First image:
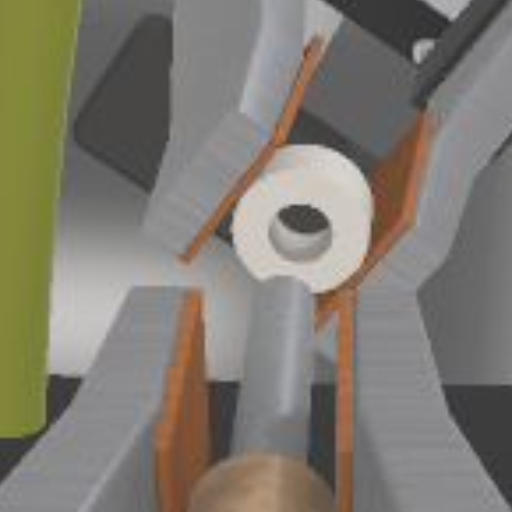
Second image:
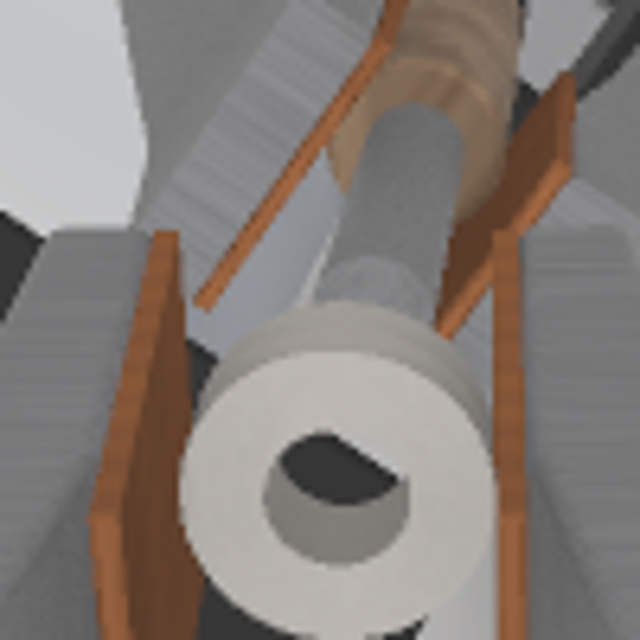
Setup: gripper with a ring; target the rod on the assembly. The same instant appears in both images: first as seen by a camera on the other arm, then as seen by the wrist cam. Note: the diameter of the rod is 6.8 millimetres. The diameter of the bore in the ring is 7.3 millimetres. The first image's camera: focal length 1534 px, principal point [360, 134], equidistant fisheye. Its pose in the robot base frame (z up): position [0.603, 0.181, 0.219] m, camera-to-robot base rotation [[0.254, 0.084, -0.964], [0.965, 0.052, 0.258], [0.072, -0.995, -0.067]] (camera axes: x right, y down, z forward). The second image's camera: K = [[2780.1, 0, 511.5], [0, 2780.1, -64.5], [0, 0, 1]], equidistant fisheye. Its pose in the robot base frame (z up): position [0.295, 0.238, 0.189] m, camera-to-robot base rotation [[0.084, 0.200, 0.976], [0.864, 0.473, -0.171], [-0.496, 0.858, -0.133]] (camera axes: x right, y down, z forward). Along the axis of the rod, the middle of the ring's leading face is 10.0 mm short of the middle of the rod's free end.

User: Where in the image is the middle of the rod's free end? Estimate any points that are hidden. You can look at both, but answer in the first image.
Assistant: [284, 298]
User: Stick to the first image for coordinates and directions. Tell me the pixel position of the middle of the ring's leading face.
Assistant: [300, 233]
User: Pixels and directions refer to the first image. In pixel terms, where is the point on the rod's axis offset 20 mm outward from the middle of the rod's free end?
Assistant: [292, 221]
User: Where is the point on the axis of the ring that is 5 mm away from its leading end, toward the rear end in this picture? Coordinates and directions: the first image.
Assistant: [304, 215]
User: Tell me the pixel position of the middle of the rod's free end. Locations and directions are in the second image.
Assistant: [369, 322]
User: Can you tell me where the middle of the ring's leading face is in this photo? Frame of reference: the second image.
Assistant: [344, 441]
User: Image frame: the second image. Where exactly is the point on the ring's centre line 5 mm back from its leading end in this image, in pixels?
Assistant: [339, 478]
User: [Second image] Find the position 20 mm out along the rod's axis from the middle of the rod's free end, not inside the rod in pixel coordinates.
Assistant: [336, 449]
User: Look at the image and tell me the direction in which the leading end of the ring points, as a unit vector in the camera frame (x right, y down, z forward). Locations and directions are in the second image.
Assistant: [-0.01, -0.20, 0.98]
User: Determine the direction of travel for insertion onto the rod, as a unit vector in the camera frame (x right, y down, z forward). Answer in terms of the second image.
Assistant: [0.03, -0.17, 0.98]
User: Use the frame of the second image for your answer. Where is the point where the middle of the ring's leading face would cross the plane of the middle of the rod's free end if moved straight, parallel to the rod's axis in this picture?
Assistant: [360, 379]
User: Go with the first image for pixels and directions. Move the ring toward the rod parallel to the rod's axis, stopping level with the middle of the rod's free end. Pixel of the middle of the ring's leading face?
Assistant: [297, 273]
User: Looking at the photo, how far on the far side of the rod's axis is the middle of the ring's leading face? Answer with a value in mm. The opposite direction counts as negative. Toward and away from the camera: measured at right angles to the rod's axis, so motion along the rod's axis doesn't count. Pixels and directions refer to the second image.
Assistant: 3.3
